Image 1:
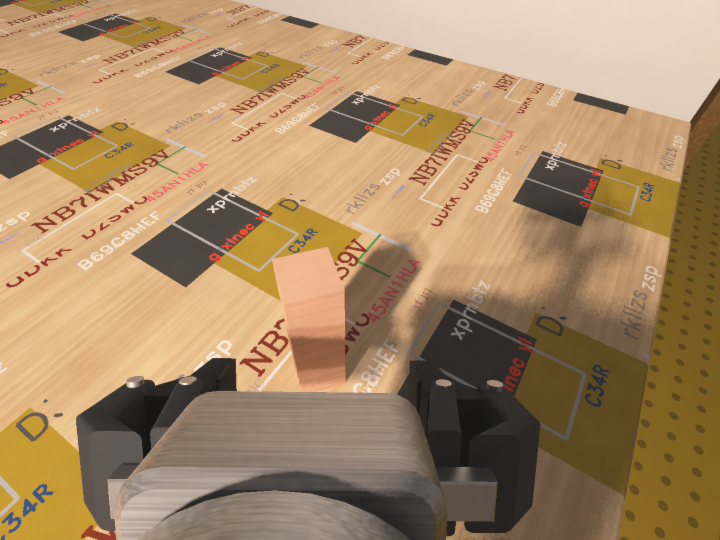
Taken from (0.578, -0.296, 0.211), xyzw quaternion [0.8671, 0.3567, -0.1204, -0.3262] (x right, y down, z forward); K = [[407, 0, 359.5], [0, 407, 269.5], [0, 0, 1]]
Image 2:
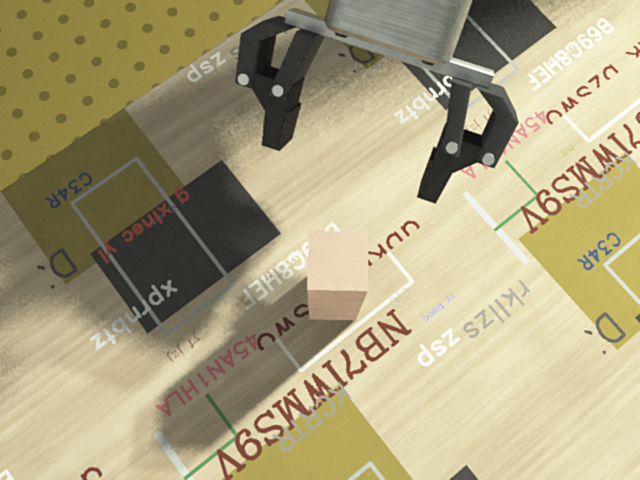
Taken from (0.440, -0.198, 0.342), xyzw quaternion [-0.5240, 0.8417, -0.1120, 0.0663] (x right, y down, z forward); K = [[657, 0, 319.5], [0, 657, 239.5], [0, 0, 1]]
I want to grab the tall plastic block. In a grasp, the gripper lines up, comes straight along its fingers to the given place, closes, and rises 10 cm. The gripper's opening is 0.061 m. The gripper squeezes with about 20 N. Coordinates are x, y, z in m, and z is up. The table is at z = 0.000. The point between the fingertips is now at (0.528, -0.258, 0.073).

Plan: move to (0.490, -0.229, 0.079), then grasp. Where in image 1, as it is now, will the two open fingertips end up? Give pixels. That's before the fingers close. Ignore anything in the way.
(239, 273) and (385, 276)

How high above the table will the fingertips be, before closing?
0.079 m

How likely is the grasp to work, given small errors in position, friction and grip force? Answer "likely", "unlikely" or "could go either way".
likely

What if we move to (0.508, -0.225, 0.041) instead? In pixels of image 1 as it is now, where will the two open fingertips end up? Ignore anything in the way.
(286, 341) and (414, 343)

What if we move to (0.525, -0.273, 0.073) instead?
(195, 412) and (374, 414)
